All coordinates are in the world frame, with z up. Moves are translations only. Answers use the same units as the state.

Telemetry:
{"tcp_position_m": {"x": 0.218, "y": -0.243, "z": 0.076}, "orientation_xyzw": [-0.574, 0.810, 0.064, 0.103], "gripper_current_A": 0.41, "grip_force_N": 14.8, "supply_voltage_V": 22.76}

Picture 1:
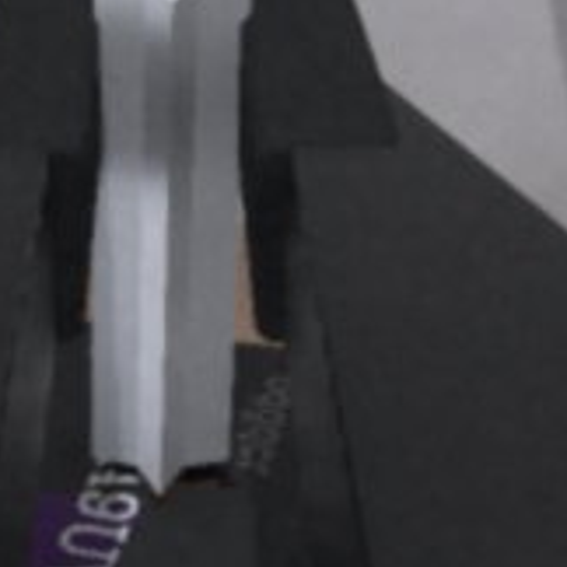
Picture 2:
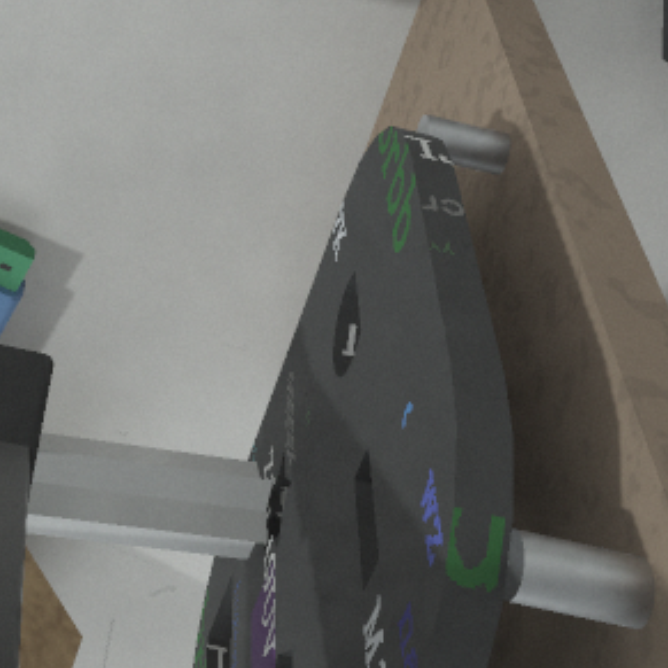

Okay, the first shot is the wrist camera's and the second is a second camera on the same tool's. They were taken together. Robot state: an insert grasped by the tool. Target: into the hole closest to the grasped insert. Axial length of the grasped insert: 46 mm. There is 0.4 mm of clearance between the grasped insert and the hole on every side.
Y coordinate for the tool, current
-0.243
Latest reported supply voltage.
22.76 V
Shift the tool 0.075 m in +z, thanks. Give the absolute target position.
{"x": 0.218, "y": -0.243, "z": 0.151}
